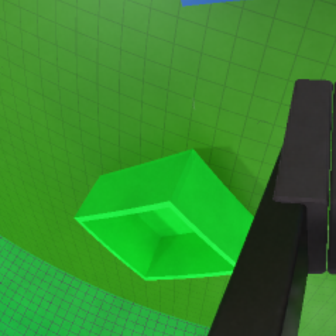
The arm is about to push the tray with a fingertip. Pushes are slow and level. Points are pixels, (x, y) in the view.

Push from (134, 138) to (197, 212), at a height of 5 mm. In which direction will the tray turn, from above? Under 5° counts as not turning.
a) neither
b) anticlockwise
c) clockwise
c
